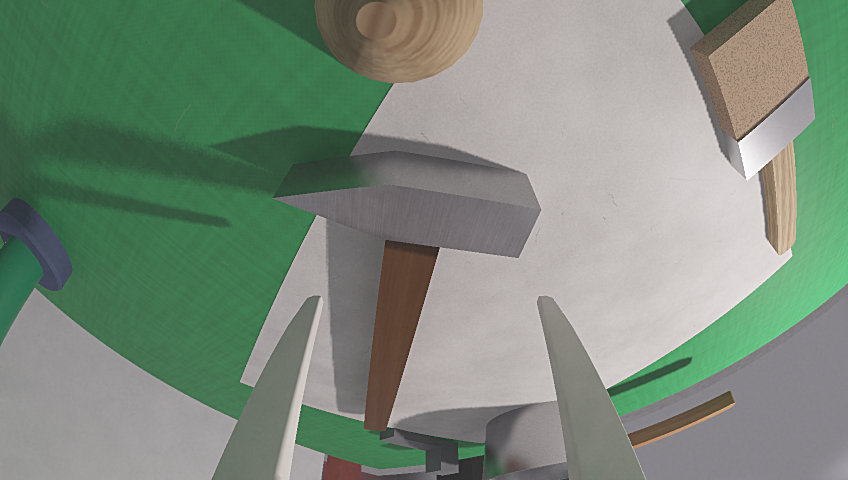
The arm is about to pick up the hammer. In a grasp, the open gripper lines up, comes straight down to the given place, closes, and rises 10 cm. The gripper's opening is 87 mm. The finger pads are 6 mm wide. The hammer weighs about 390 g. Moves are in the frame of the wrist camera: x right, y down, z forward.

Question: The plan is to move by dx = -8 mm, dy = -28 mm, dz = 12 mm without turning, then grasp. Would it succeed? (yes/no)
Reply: yes

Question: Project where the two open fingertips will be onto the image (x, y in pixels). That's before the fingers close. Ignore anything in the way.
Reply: (312, 230) and (511, 229)

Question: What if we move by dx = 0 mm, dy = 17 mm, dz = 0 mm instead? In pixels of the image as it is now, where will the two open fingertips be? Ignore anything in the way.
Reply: (324, 340) and (535, 340)

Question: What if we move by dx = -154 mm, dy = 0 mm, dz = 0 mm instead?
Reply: (89, 281) and (188, 292)

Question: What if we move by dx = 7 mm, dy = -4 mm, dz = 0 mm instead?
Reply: (338, 289) and (553, 288)

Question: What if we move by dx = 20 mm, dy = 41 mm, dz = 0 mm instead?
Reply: (373, 394) and (572, 387)
